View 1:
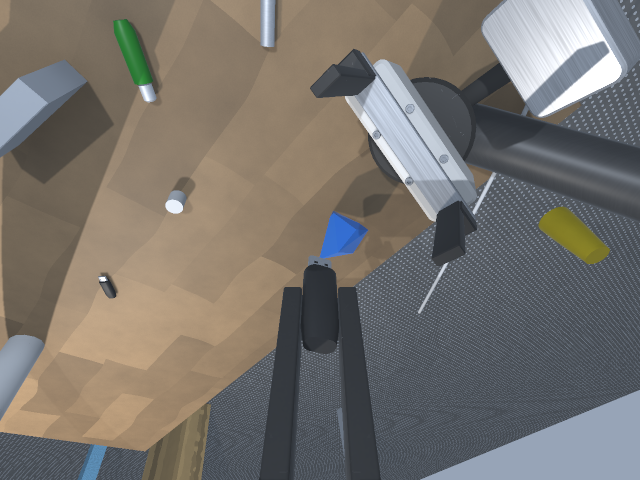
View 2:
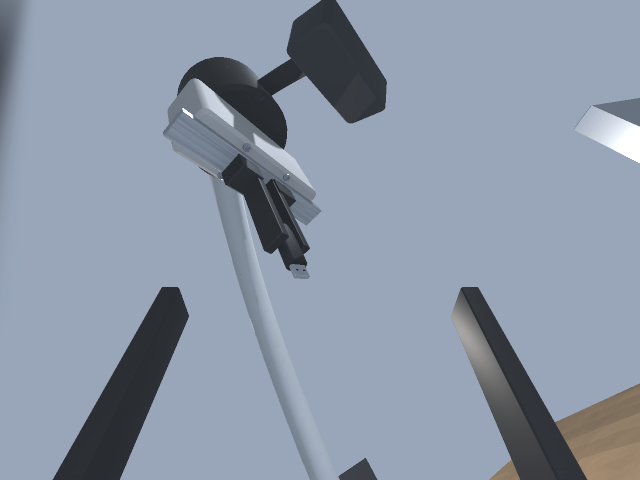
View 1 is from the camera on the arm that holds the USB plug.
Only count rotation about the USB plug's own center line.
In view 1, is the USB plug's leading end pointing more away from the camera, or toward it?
away

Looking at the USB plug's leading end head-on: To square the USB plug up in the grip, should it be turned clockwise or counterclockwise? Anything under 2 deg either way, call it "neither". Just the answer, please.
clockwise

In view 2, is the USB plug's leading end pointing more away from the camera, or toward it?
toward
